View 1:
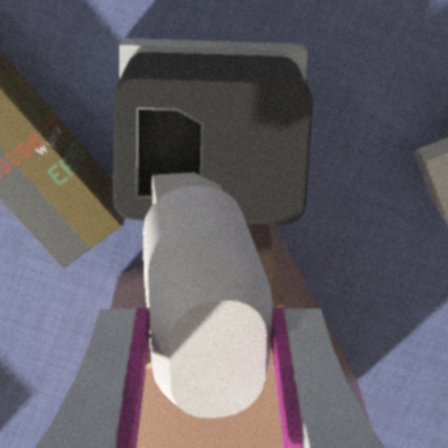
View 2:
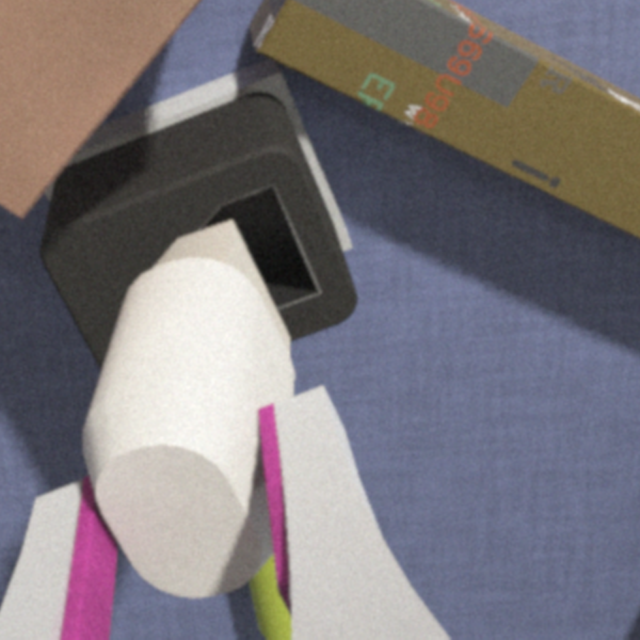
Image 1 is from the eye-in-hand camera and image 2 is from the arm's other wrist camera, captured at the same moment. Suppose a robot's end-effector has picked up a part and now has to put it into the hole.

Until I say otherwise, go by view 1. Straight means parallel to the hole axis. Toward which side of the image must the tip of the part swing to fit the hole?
Right
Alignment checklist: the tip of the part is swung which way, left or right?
left
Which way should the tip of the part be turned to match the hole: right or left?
Right
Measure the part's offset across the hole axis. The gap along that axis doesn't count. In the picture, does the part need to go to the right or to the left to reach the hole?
It needs to go to the left.
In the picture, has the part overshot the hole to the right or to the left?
It has overshot to the right.
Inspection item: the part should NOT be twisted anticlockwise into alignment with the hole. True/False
True
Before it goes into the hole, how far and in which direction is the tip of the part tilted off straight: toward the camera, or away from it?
1.9° toward the camera
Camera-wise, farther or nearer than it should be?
Farther
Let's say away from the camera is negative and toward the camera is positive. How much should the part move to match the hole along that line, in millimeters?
+6.7 mm
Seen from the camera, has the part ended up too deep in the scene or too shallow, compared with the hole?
Too deep
